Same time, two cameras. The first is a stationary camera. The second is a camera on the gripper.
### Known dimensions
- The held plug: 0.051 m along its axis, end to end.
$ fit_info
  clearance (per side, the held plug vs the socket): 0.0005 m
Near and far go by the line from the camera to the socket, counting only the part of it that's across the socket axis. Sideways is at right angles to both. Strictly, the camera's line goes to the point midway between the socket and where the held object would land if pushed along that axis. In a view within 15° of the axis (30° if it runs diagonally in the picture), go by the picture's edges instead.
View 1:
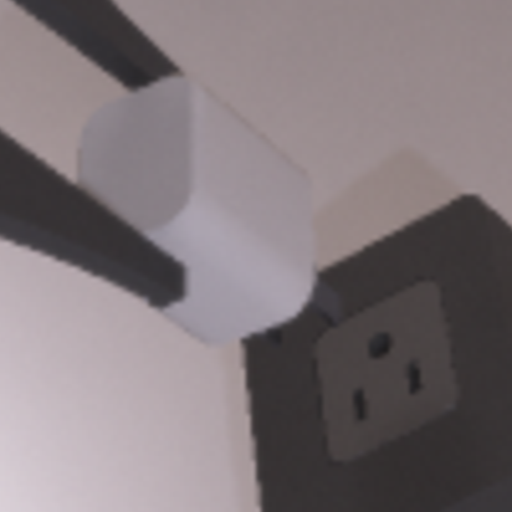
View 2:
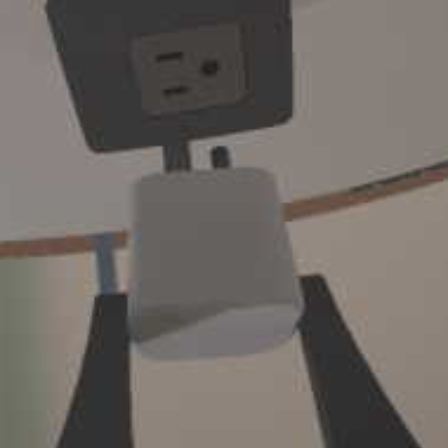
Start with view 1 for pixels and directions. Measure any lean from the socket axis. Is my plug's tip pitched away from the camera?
Yes.

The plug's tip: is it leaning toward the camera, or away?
away

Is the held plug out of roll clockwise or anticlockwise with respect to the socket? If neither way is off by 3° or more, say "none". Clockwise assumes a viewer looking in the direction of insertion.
clockwise

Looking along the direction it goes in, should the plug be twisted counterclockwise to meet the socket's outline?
Yes.

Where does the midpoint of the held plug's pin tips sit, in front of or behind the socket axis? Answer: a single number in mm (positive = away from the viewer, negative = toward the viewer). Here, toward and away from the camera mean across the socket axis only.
-3.7

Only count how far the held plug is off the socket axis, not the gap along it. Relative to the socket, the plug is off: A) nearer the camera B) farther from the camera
A
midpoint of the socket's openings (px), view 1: (383, 369)
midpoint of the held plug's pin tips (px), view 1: (308, 299)
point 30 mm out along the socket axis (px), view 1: (289, 299)
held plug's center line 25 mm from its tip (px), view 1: (227, 235)
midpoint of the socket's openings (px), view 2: (190, 71)
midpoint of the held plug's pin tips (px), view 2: (195, 152)
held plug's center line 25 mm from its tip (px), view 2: (205, 232)
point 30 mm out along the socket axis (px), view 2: (202, 142)
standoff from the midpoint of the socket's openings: 29.6 mm
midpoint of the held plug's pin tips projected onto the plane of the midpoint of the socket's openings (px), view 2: (185, 82)
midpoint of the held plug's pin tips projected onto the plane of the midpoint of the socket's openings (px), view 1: (400, 369)
